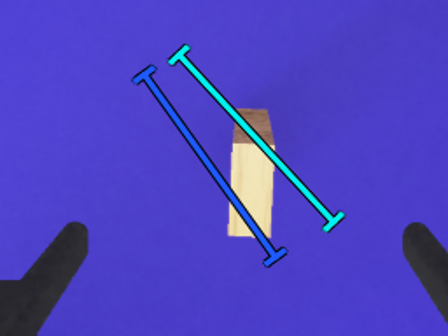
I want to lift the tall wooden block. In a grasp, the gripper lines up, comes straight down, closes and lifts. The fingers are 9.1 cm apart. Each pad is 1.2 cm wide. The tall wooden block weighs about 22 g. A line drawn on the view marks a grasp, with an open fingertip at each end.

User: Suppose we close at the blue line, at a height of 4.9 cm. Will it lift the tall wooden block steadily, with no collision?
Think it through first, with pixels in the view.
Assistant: Open fingertips: [144, 74] and [275, 257]
Way in: clear.
The fingers overlap it by 2.4 cm from their tips.
They only catch its edge, so the first finger pushes it aside.
Answer: No
